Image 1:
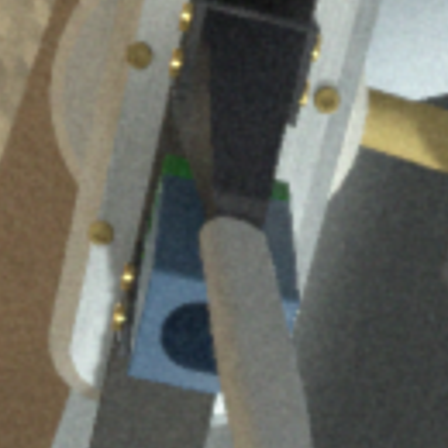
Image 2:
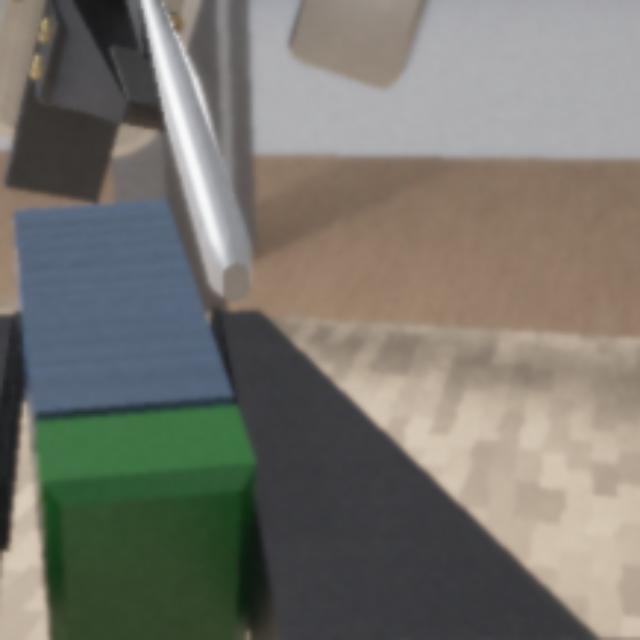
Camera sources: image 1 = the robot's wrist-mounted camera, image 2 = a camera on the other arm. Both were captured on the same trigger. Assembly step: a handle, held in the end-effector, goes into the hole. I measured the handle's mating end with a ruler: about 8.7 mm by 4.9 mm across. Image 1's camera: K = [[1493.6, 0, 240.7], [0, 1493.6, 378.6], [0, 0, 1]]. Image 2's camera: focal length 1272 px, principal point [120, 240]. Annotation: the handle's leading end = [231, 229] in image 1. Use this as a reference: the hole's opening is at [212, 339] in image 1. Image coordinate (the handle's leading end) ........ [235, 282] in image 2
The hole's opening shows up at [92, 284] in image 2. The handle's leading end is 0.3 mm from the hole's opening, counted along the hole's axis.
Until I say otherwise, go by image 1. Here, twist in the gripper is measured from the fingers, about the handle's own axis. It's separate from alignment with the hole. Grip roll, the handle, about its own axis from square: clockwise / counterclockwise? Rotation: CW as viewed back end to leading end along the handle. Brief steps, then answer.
Across its leading end, its midline runs from [212, 224] to [250, 234]
Square in the fingers, that would run from [211, 230] to [251, 228]
So it's rolled about 19° clockwise
Answer: Clockwise

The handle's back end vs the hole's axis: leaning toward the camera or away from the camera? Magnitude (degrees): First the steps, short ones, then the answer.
Leading end at [231, 229]
50 mm back along its center line: [267, 418]
If it were straight, that would be at [229, 423]
The difference has a component of 5.1 px toward the camera
At about 8.86 px/mm, that's 5.1 / 8.86 = 0.6 mm
Its back end leans asin(0.6 / 50) = 1° that way, so its leading end points away from the camera
Answer: Toward, 1°

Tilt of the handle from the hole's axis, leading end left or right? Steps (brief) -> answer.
Leading end at [231, 229]
50 mm back along its center line: [267, 418]
If it were straight, that would be at [229, 423]
The difference has a component of 37.8 px right
At about 10.18 px/mm, that's 37.8 / 10.18 = 3.7 mm
Its back end leans asin(3.7 / 50) = 4° that way, so its leading end points left
Answer: Left

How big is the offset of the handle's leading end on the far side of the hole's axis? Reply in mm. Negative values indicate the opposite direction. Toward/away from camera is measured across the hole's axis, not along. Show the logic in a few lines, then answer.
Image 1: leading end at [231, 229], hole at [212, 339]
Image 2: leading end at [235, 282], hole at [92, 284]
Let g be the gap along the axis, d the offset away from image 1's camera, and s the offset to the right in image 1
s ≈ 2.2 mm
In image 1 it looks -14.1 mm out along the axis: 0.45 g + 0.9 d - 0.01 s = -14.1
In image 2 it looks 15.6 mm across the axis (right is positive): -0.94 d + 0.35 s = 15.6
Solving: g = 0.3 mm, d = -15.8 mm
Answer: -15.8

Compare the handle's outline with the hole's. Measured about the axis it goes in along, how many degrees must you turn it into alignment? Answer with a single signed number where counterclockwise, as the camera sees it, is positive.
+4 degrees

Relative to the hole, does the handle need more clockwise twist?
No.

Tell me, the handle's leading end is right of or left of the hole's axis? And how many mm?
Right, 2.2 mm
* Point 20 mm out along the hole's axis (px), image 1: [209, 413]
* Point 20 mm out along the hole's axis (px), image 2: [75, 202]
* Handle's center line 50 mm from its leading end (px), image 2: [176, 87]
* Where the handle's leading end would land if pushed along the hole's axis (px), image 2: [236, 284]
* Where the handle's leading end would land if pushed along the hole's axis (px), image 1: [231, 228]
